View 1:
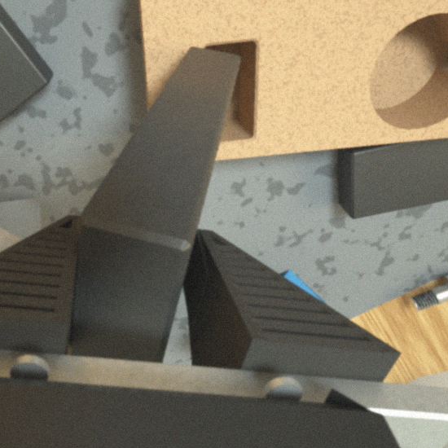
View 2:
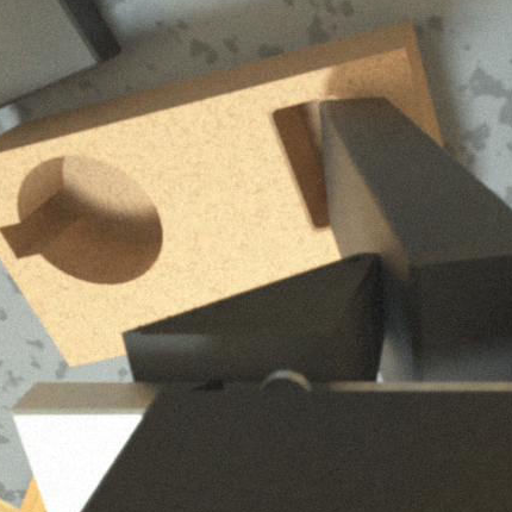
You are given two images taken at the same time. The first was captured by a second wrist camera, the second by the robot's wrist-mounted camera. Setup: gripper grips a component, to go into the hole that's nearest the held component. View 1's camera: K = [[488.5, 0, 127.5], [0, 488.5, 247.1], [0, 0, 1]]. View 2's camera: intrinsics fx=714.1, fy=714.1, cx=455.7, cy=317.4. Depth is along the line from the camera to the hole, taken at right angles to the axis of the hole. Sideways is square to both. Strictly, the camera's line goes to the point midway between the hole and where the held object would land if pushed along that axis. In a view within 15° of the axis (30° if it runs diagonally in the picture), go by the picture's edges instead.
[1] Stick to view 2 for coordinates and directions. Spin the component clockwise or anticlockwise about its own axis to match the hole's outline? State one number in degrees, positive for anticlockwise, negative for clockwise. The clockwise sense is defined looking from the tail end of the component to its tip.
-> 13.7
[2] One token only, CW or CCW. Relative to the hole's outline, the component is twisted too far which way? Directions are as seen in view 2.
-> CW
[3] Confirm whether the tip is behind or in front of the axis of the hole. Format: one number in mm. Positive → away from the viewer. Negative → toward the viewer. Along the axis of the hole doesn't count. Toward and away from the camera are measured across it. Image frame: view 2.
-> -6.2
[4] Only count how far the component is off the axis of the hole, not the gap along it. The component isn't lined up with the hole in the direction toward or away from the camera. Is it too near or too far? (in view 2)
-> Too near
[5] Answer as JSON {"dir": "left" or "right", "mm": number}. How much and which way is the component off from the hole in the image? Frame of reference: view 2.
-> {"dir": "right", "mm": 8.9}
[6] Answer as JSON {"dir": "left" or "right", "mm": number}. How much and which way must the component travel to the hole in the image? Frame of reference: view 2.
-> {"dir": "left", "mm": 8.9}
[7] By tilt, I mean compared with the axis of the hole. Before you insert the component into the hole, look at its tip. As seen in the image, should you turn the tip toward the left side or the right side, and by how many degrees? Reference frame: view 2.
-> The right side, 10.7 degrees
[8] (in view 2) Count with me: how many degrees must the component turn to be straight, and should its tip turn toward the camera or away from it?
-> 10.9 degrees, toward the camera.
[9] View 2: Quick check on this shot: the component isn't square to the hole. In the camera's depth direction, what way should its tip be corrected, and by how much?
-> Toward the camera, 10.9°
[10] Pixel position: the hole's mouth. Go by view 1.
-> (230, 95)
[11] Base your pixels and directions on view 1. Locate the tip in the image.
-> (204, 100)
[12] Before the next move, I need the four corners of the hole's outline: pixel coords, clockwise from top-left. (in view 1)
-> (203, 46), (257, 40), (254, 139), (205, 144)
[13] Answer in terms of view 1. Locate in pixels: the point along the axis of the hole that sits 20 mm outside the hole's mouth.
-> (240, 108)
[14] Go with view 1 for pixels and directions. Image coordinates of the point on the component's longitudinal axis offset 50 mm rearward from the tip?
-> (184, 151)
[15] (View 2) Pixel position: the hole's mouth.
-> (324, 166)
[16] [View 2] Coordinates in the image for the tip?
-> (358, 164)
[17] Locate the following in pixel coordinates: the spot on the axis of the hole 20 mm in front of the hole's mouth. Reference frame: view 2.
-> (314, 191)
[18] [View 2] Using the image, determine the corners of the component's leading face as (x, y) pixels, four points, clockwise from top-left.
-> (322, 103), (383, 100), (390, 220), (333, 225)
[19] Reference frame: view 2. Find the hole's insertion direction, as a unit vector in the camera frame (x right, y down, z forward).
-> [-0.01, -0.52, 0.85]
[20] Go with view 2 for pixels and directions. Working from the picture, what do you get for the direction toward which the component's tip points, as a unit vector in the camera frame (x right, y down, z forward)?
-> [-0.26, -0.42, 0.87]
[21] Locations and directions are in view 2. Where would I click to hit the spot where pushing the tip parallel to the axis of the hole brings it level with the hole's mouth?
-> (359, 159)
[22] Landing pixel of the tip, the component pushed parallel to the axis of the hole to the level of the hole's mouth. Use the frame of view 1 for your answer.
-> (202, 97)
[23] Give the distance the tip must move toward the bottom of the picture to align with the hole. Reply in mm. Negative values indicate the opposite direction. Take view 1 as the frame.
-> -0.8
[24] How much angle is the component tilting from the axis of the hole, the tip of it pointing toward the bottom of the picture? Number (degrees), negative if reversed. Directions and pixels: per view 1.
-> -3.6
